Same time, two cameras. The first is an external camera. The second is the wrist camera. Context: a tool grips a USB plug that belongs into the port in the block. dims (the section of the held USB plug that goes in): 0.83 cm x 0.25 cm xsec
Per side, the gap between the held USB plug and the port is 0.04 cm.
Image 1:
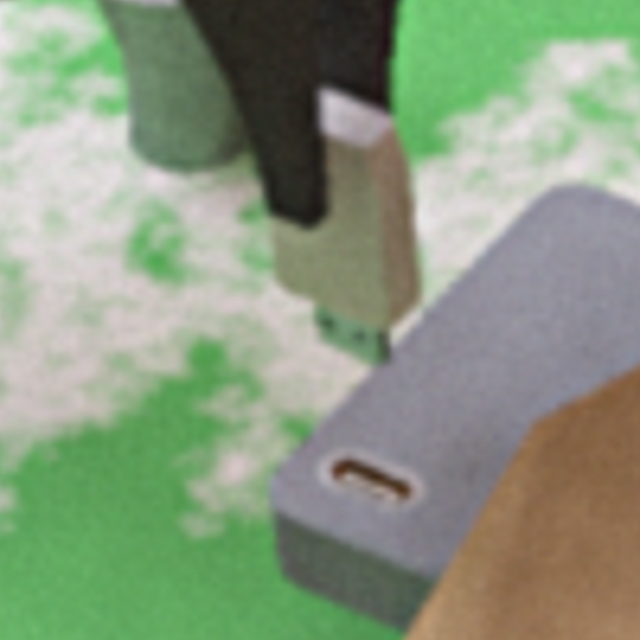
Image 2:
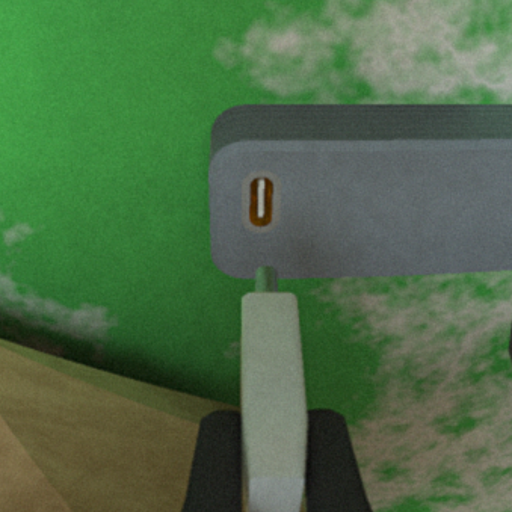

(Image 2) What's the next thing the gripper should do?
It's lined up and straight, so guide it straight in.

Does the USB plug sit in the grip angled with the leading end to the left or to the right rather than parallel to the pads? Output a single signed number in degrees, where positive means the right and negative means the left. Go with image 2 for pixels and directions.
0.0
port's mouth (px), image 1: (371, 480)
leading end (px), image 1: (354, 348)
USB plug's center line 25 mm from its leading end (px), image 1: (334, 149)
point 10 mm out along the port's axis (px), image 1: (363, 406)
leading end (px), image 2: (265, 288)
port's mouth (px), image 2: (261, 202)
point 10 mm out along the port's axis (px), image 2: (263, 249)
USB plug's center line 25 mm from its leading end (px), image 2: (273, 466)
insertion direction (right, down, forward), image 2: [0.00, -0.51, 0.86]
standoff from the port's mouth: 17.5 mm
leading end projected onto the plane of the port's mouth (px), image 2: (261, 200)
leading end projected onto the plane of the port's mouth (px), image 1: (368, 479)
